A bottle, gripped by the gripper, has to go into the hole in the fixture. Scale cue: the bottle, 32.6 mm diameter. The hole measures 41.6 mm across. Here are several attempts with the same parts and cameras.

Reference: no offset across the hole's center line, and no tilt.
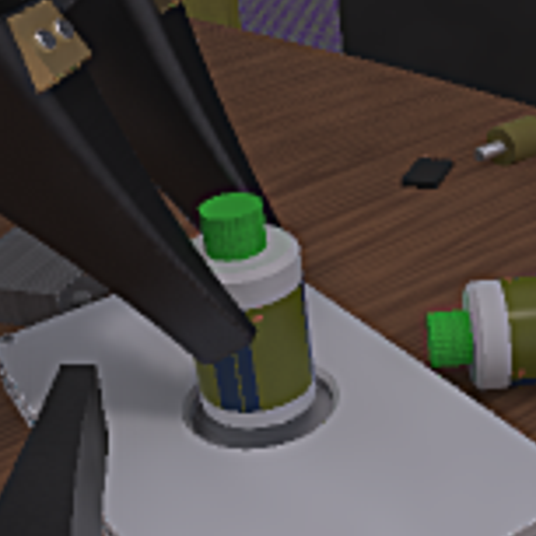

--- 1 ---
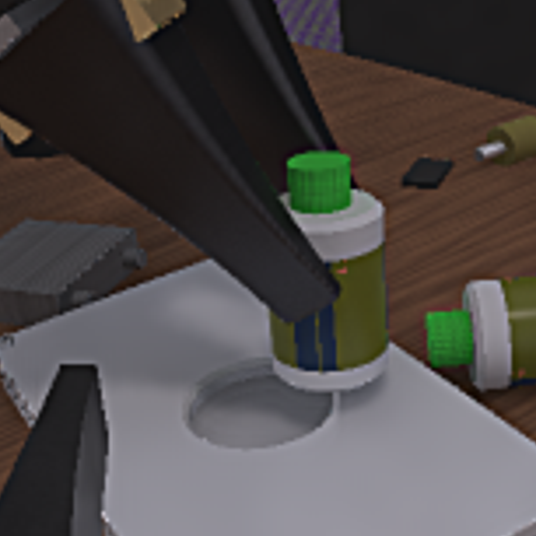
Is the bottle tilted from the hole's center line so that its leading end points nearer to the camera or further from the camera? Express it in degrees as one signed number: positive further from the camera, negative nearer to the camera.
-5
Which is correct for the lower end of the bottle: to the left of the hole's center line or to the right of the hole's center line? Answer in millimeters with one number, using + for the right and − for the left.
21.3
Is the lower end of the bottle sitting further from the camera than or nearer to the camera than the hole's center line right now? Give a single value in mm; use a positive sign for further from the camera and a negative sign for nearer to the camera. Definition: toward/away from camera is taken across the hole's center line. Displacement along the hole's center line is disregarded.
1.1
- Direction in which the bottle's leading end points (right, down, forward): [0.06, 0.87, 0.48]

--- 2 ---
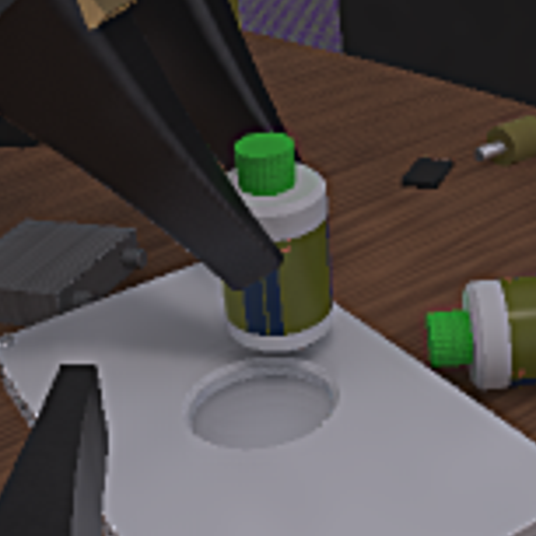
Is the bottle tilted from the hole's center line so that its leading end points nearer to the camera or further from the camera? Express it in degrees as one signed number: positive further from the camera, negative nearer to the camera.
5
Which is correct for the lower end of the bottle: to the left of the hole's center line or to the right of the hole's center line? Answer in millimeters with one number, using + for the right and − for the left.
9.3
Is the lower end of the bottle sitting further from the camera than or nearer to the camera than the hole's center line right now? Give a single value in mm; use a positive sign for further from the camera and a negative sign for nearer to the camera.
29.2
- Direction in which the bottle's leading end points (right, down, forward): [0.05, 0.78, 0.62]

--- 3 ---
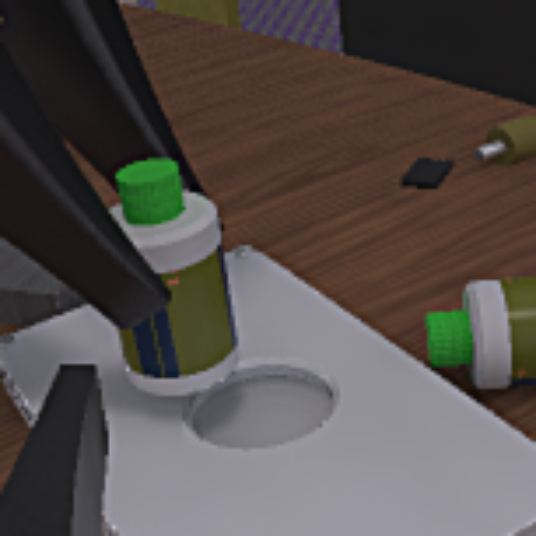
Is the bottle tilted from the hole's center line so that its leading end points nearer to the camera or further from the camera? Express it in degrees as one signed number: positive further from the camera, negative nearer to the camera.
0
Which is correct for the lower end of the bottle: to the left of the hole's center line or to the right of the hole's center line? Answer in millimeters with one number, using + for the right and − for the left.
-19.6
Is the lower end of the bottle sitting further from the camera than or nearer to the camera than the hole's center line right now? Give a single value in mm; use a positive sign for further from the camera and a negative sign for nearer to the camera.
7.7
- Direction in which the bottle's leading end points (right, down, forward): [0.09, 0.82, 0.56]
